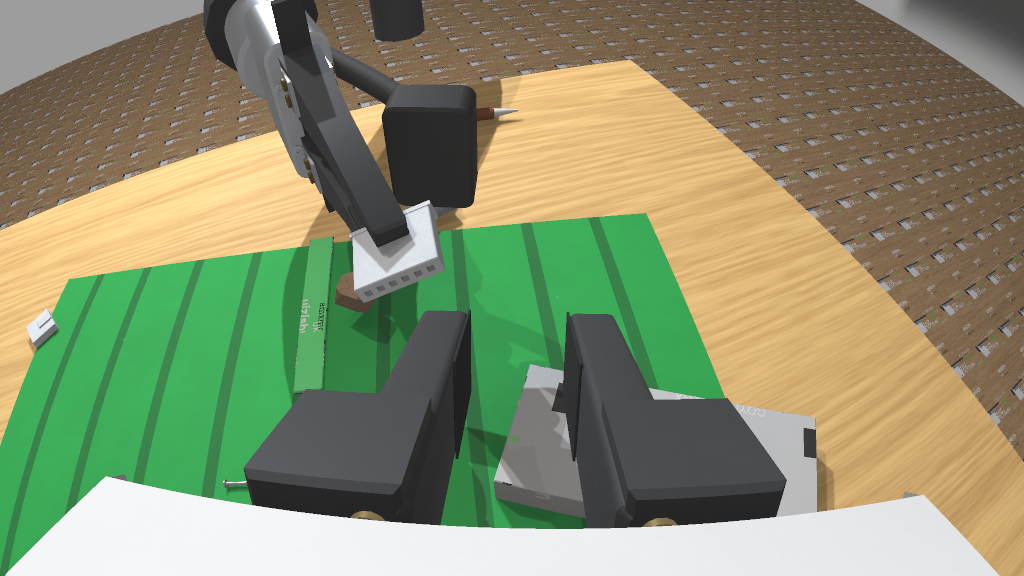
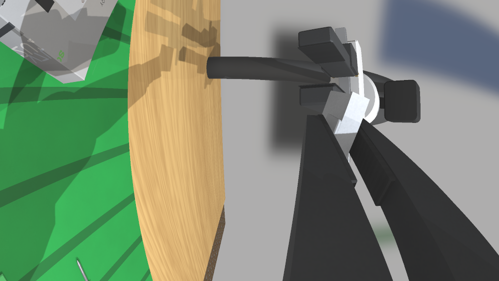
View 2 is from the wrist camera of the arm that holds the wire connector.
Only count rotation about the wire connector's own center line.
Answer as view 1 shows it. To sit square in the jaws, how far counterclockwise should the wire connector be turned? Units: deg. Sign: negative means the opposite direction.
-16.5
